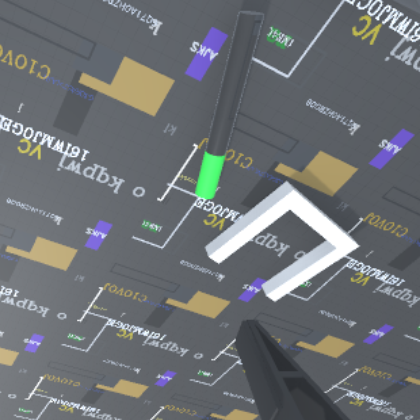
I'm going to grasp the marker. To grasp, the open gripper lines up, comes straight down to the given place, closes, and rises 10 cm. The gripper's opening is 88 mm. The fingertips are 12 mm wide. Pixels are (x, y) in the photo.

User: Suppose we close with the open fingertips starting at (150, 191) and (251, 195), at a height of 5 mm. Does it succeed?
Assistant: Yes
